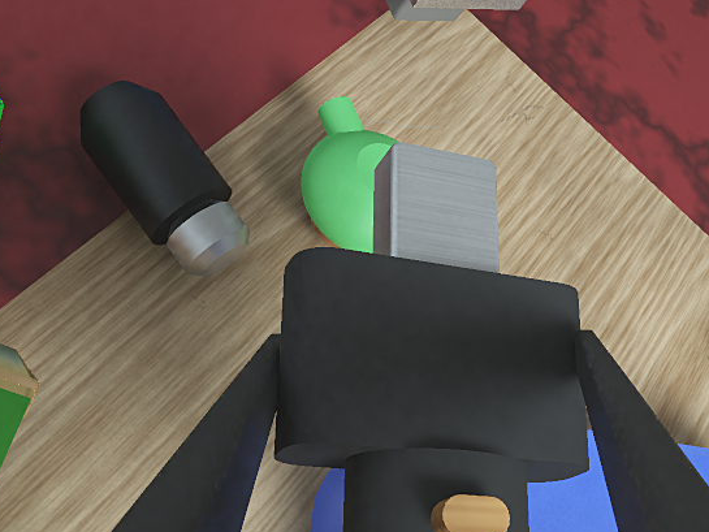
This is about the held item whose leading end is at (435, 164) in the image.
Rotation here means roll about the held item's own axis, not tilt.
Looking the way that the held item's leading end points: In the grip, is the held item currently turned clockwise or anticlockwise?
clockwise

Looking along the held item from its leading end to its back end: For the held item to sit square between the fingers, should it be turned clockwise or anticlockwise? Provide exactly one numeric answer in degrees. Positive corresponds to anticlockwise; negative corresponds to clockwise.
-23

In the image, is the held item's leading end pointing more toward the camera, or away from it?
away

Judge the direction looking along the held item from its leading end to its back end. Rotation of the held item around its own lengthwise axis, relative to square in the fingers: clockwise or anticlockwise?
anticlockwise
